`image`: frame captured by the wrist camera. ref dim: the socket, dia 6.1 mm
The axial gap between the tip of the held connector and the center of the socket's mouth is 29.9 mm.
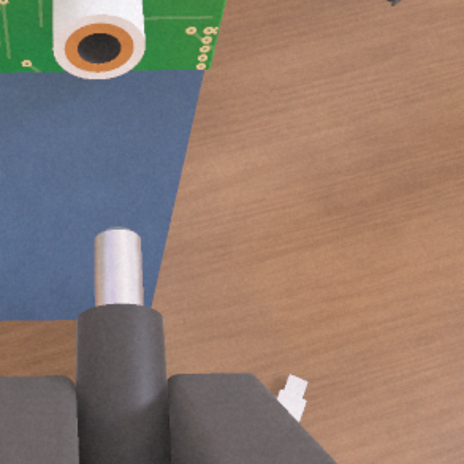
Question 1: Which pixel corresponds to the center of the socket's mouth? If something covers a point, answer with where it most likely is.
x=99, y=48
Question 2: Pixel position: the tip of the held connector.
x=117, y=234
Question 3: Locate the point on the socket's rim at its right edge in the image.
x=121, y=47
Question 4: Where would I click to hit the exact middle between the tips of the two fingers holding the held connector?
x=120, y=444
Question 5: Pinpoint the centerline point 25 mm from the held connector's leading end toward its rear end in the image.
x=123, y=447
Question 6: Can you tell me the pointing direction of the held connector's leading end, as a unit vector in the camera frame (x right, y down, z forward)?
[0.01, -0.88, 0.47]
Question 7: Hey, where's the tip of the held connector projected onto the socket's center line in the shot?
x=107, y=238
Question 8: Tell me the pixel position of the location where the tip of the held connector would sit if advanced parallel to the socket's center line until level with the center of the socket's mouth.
x=107, y=44
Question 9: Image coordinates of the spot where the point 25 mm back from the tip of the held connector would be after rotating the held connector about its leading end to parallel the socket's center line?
x=127, y=447
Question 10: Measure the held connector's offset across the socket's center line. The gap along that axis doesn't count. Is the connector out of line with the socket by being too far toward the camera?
Yes
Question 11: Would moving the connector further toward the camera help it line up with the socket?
No
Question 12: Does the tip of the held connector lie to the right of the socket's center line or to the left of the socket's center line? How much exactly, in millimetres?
Right, 1 mm
